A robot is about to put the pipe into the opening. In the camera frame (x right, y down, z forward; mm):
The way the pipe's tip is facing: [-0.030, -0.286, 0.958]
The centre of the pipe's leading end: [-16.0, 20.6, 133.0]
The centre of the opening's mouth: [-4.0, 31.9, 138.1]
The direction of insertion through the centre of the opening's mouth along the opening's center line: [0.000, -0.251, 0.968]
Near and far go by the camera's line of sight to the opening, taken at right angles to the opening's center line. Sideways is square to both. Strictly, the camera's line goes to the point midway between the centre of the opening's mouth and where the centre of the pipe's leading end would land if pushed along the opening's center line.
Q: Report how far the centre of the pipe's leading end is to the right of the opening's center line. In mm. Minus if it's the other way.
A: -13.9

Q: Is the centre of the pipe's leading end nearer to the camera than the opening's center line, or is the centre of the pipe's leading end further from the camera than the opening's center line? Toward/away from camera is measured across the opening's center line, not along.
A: nearer

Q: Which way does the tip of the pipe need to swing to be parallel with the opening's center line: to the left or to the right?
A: right

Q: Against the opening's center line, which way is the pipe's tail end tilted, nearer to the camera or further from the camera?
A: further
